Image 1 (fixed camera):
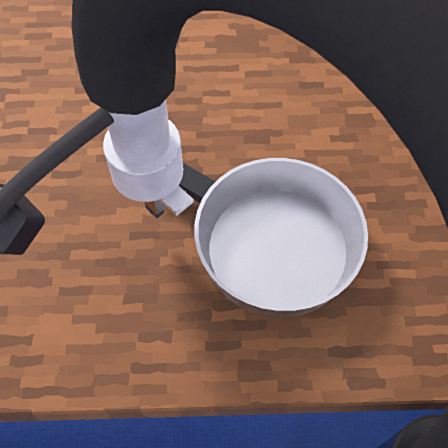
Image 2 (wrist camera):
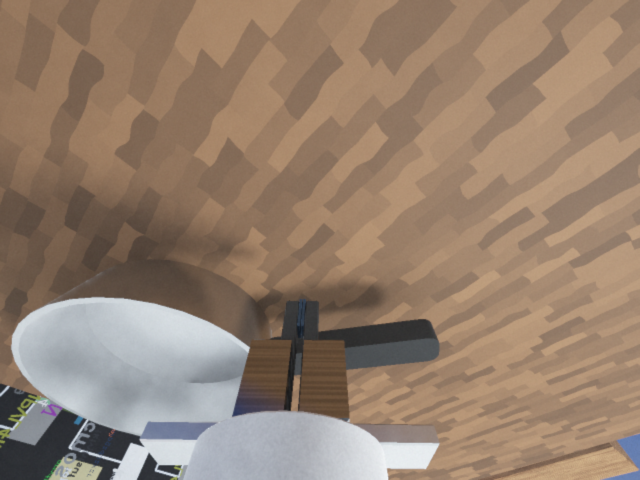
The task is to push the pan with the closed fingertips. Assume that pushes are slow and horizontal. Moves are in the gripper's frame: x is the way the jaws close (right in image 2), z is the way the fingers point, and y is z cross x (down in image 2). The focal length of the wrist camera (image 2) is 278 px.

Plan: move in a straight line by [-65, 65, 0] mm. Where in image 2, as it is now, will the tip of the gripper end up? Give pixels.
[208, 374]

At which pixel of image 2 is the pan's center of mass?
[182, 346]

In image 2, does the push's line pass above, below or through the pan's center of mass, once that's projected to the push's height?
Below it

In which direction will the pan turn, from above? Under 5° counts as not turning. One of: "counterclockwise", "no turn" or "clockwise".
clockwise
